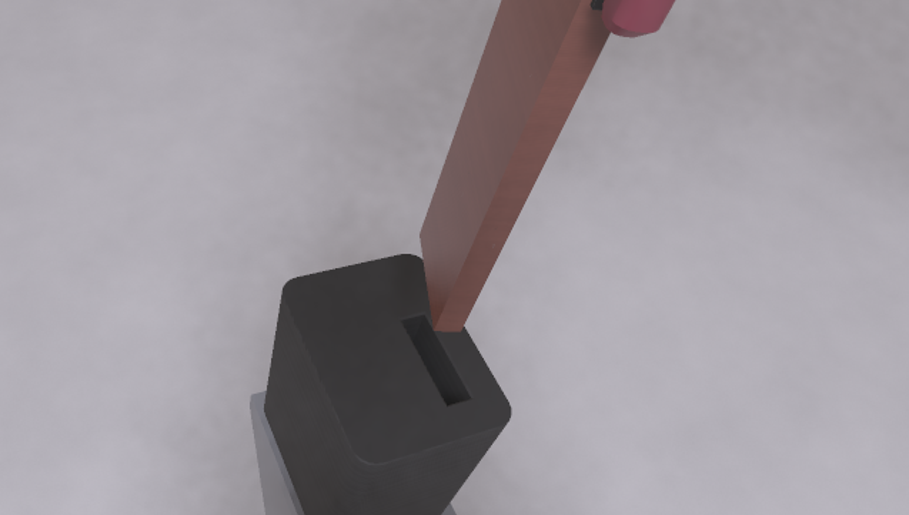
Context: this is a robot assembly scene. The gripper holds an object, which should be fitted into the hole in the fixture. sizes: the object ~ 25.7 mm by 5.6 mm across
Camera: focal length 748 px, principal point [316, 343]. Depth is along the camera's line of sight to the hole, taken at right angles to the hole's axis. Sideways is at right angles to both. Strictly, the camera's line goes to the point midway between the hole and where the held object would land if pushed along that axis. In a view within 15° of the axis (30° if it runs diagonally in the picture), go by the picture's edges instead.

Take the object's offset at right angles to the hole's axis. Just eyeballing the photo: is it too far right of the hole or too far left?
It's too far left.
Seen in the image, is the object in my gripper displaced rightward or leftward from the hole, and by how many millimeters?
Leftward, 6.6 mm
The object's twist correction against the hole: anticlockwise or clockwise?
The twist correction is anticlockwise.
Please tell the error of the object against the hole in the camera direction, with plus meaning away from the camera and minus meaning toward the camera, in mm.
-9.5 mm
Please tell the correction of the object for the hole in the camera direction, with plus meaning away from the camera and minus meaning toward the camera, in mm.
+9.5 mm
